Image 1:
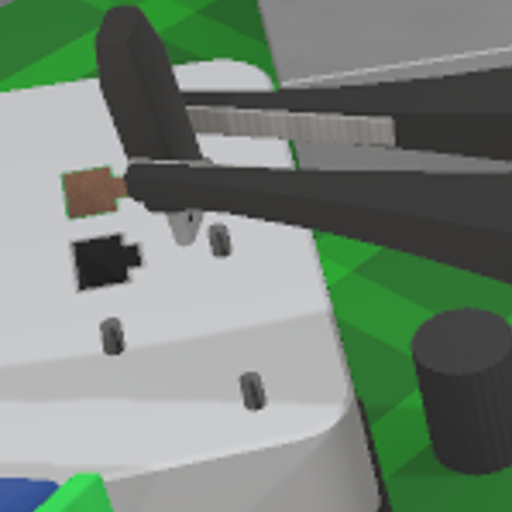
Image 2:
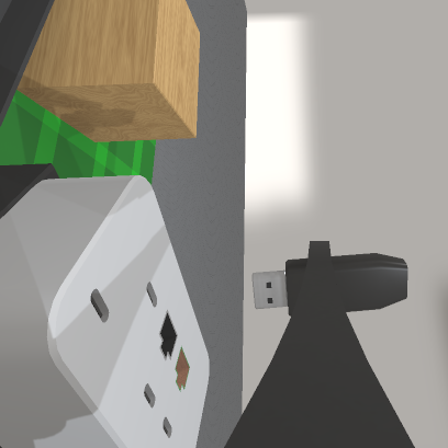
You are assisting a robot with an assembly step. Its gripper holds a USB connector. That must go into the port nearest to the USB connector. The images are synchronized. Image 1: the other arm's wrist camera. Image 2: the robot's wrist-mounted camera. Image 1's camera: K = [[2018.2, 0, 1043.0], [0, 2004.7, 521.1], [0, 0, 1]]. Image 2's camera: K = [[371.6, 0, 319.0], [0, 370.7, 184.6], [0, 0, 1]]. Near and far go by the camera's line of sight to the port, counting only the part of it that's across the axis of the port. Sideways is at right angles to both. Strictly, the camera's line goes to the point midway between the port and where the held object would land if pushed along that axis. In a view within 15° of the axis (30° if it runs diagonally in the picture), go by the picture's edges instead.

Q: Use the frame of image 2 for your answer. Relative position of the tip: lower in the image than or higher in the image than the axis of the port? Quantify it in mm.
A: 1.3 mm higher
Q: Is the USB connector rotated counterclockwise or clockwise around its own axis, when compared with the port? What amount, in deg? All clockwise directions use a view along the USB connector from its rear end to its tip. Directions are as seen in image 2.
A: 19° clockwise
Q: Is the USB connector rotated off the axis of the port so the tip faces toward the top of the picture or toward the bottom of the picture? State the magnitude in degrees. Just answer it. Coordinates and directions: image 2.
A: 2° down
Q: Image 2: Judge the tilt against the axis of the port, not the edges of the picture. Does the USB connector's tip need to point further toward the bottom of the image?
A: No
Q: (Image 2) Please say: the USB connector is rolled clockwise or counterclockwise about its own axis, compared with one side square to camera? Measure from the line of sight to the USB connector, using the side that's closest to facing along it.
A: Counterclockwise
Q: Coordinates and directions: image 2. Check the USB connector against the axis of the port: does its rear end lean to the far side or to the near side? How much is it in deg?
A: 2° to the far side
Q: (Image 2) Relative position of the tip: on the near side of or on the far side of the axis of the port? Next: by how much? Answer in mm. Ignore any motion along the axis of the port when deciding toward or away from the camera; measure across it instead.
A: 1.2 mm to the far side
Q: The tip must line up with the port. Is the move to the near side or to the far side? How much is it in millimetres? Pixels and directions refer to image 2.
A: 1.2 mm to the near side
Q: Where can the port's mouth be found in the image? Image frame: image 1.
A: (252, 391)
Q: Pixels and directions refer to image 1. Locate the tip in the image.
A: (191, 228)
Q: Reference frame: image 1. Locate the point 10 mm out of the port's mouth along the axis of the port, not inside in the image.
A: (238, 340)
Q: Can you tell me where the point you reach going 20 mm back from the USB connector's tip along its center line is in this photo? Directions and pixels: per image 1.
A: (147, 107)
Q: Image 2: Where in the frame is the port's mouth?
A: (100, 306)
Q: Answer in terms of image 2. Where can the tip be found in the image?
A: (253, 291)
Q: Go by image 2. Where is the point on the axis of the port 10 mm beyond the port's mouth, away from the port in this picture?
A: (149, 303)
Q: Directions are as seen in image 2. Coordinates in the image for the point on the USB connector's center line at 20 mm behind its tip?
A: (347, 283)
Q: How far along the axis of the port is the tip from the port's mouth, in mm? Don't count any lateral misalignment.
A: 31.1 mm
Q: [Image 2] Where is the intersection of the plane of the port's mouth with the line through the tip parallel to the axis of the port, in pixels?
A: (103, 299)
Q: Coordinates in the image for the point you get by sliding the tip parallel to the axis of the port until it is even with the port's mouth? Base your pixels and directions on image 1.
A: (240, 393)
